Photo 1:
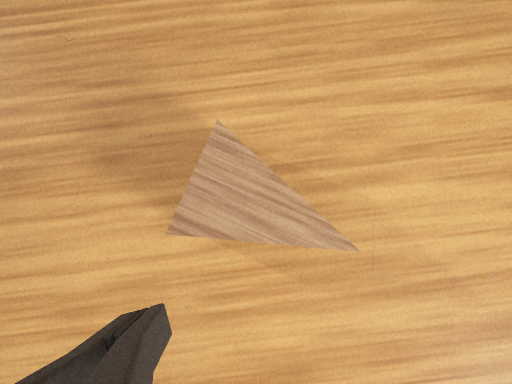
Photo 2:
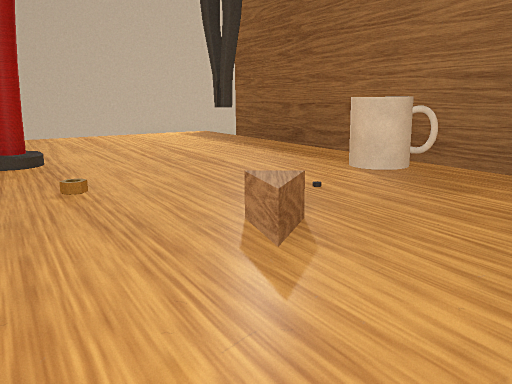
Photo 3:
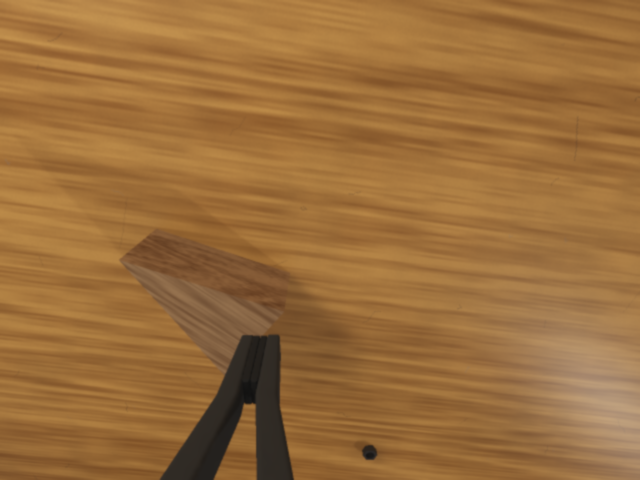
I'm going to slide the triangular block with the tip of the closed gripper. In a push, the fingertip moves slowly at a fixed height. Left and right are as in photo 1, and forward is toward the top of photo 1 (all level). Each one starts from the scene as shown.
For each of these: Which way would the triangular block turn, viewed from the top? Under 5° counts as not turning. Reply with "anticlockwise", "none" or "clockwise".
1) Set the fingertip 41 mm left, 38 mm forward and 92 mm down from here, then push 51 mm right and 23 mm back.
anticlockwise
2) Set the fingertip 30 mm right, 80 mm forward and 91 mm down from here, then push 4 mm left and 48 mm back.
anticlockwise
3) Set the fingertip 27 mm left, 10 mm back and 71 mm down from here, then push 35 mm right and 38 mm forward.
clockwise
